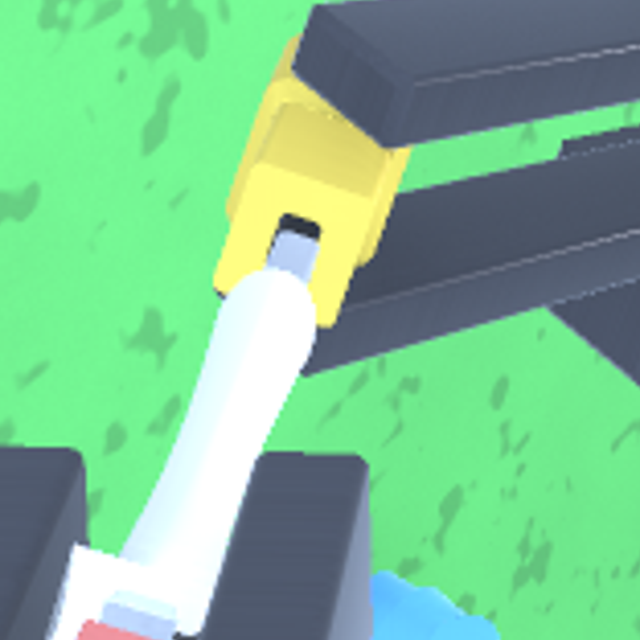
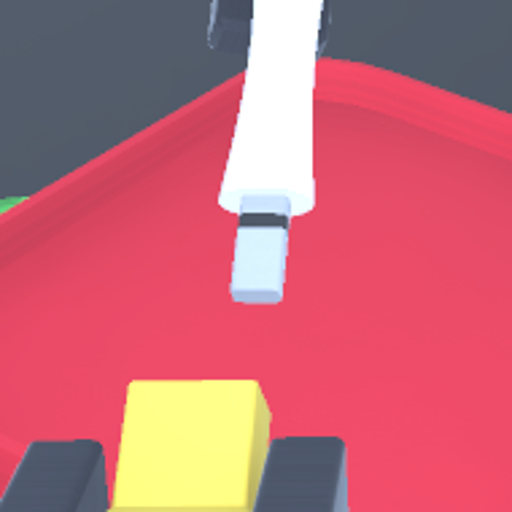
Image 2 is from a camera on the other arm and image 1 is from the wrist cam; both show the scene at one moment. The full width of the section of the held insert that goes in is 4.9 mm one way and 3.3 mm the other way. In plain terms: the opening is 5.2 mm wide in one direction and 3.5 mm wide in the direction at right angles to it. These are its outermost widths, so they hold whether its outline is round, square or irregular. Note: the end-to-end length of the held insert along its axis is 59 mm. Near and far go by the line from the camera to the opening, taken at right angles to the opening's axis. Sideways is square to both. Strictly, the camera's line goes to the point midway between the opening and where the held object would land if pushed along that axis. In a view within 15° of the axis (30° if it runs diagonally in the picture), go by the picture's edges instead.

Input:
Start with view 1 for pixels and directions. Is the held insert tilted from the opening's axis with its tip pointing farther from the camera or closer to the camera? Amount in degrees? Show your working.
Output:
If it were straight, the held insert would be seen about 30° from end-on
It's seen about 29° from end-on
Its tail end leans 30 - 29 = 1° closer to the camera, so its tip points farther from the camera
Answer: 1 degree farther
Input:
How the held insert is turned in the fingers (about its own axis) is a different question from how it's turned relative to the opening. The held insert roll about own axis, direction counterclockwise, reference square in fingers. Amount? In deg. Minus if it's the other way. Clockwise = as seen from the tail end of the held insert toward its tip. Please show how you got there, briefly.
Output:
Across its tip, its midline runs from (271, 255) to (313, 269)
Square in the fingers, that would run from (270, 261) to (313, 263)
So it's rolled about 17° clockwise
Answer: -17
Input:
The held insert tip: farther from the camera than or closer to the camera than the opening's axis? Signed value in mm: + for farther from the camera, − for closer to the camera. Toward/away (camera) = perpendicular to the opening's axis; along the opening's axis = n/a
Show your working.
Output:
View 1: tip at (292, 262), opening at (293, 245)
View 2: tip at (256, 296), opening at (201, 399)
Let g be the gap along the axis, d the offset away from view 1's camera, and s the offset to the right in view 1
s ≈ 0.4 mm
In view 1 it looks 1.2 mm out along the axis: 0.49 g + 0.87 d = 1.2
In view 2 it looks 10.0 mm out along the axis: 0.95 g - 0.07 d + 0.31 s = 10.0
Solving: g = 10.1 mm, d = -4.3 mm
Answer: -4.3
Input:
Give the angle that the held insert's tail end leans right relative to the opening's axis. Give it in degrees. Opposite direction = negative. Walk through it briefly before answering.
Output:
Tip at (292, 262)
30 mm back along its center line: (200, 490)
If it were straight, that would be at (207, 498)
The difference has a component of 9.0 px left
At about 16.08 px/mm, that's 9.0 / 16.08 = 0.6 mm
Its tail end leans asin(0.6 / 30) = 1° that way, so its tip points right
Answer: -1
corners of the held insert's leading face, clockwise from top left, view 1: (280, 227), (322, 240), (304, 297), (262, 284)
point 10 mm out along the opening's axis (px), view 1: (270, 309)
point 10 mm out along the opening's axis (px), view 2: (212, 299)
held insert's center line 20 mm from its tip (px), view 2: (275, 119)
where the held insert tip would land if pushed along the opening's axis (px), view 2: (246, 397)
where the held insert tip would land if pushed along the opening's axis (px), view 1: (314, 200)
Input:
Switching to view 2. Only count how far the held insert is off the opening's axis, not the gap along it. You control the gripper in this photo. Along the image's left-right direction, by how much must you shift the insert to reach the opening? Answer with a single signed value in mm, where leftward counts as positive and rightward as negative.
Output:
+4.2 mm
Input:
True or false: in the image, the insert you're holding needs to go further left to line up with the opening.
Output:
True
